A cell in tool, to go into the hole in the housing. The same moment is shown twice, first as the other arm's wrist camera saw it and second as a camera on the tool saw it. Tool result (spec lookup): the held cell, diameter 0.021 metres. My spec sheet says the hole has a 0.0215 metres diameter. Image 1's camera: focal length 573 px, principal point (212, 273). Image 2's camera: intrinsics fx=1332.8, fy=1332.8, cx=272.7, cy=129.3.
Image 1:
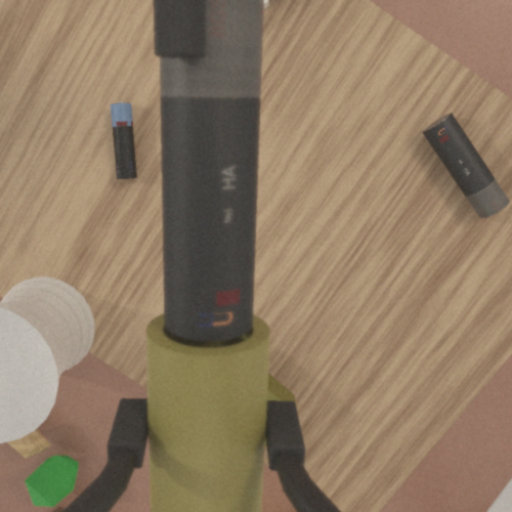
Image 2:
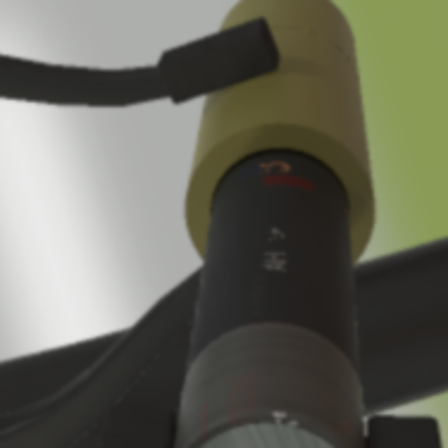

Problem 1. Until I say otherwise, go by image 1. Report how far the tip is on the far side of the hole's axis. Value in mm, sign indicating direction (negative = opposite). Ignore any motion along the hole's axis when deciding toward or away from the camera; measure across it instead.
0.0
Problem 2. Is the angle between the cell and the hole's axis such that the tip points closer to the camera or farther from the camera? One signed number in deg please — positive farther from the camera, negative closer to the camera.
0
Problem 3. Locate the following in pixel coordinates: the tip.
(208, 323)
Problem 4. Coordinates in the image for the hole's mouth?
(208, 328)
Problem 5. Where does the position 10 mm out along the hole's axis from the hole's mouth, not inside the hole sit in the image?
(208, 288)
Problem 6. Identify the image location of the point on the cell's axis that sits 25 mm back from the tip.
(209, 220)
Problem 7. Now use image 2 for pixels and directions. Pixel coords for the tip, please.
(280, 216)
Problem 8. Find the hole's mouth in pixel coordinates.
(280, 212)
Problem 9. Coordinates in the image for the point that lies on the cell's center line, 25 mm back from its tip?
(276, 294)
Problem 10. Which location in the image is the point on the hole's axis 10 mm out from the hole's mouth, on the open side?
(279, 241)
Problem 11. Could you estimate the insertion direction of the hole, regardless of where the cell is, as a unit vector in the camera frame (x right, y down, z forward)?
[0.02, -0.36, 0.93]
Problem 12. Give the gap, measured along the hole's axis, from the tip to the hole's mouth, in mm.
1.2
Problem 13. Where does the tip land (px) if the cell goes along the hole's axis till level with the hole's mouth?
(280, 212)
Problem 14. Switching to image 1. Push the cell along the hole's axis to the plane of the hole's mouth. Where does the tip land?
(208, 328)
